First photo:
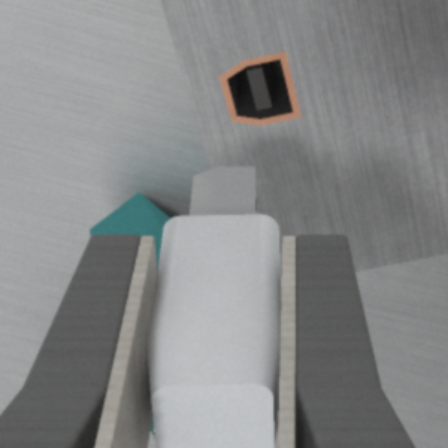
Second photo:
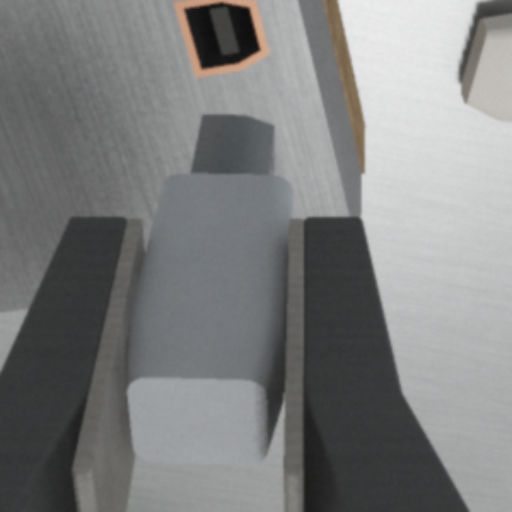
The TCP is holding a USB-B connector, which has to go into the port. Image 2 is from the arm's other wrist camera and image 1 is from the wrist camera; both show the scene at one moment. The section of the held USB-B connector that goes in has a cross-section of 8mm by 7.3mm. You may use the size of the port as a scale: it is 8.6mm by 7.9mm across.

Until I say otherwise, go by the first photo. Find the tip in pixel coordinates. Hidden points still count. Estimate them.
(225, 194)

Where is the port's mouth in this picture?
(259, 91)

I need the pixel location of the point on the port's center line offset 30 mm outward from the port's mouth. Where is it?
(263, 211)

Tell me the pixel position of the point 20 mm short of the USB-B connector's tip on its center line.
(220, 298)

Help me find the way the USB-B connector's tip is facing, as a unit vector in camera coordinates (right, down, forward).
[-0.03, -0.47, 0.88]

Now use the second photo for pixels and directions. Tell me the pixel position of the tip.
(239, 146)

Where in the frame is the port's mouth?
(223, 34)

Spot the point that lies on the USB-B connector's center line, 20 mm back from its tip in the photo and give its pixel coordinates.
(221, 271)

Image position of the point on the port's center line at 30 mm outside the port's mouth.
(191, 173)

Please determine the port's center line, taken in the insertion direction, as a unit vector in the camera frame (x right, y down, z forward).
[0.05, -0.50, 0.86]

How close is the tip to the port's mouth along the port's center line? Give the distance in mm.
25.6 mm

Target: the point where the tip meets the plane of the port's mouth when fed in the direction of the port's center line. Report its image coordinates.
(260, 31)

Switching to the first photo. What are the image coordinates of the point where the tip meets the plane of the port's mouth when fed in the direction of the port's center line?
(227, 95)

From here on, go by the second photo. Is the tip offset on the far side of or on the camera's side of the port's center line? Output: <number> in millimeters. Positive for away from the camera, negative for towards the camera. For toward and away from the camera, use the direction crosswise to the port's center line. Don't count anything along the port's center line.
-1.4

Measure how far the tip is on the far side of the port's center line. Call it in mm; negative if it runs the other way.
-1.4

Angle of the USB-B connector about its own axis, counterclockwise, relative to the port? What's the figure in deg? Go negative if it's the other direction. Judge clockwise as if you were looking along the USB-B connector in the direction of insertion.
-12

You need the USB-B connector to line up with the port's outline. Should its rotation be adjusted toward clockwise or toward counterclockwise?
It should be adjusted toward counterclockwise.

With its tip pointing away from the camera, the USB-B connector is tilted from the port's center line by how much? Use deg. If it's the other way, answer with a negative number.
-1
